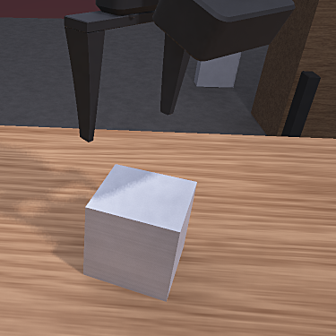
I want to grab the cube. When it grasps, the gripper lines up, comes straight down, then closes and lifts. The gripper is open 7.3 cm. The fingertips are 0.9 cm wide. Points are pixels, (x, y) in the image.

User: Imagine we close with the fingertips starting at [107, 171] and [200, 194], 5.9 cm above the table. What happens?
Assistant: It's held firmly, and lifts cleanly.
